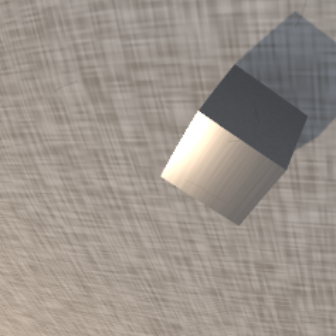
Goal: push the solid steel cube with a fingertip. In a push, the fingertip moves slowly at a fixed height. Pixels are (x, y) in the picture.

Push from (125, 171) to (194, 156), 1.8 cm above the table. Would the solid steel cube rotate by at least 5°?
Yes
